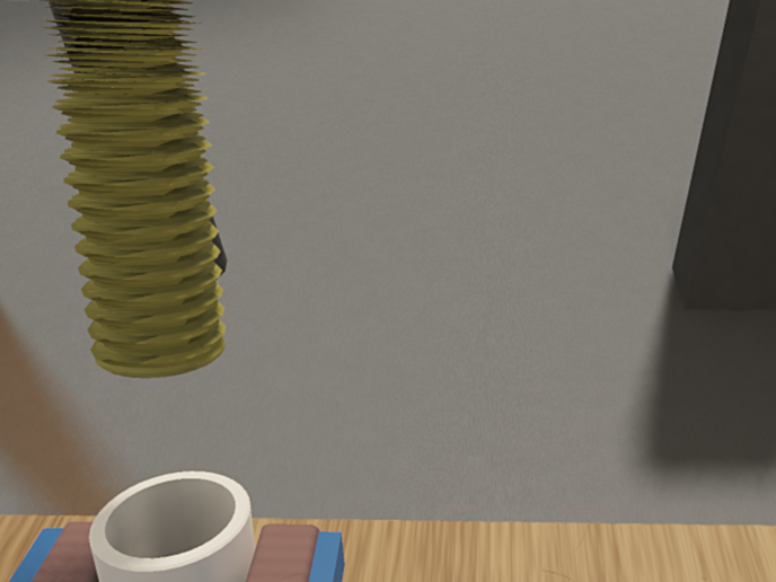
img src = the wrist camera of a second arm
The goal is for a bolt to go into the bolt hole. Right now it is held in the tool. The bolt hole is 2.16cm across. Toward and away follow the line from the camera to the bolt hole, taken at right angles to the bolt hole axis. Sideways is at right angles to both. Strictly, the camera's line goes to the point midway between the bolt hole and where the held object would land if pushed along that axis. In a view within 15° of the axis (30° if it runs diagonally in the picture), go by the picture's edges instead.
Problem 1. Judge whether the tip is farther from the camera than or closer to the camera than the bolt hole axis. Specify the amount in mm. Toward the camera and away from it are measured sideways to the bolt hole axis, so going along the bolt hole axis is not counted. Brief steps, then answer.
Tip at (162, 352), bolt hole at (172, 515)
Gap along the axis ≈ 30.8 mm
Pushed straight in, it lands at (188, 508)
Its miss has a component of 2.1 px farther from the camera
Scale that way ≈ 3.42 px/mm
Offset = 2.1 / 3.42 = 0.6 mm
So: Farther, 0.6 mm
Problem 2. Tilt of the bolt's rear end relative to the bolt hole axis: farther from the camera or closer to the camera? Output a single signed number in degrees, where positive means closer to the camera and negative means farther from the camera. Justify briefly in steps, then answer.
If it were straight, the bolt would be seen about 66° from end-on
It's seen about 66° from end-on
Its rear end leans 66 - 66 = 0°
So: 0
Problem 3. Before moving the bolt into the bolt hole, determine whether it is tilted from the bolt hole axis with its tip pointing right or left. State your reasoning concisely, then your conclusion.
Tip at (162, 352)
30 mm back along its center line: (139, 159)
If it were straight, that would be at (129, 160)
The difference has a component of 9.8 px right
At about 7.69 px/mm, that's 9.8 / 7.69 = 1.3 mm
Its rear end leans asin(1.3 / 30) = 2° that way, so its tip points left
So: Left
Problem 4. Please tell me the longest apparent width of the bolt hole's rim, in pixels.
134 px
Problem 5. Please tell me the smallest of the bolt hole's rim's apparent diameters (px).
74 px
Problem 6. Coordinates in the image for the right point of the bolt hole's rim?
(235, 499)
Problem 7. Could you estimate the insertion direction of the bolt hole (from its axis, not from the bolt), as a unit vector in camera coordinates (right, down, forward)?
[-0.02, 0.91, 0.42]
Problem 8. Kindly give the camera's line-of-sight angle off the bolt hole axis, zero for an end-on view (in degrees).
53°
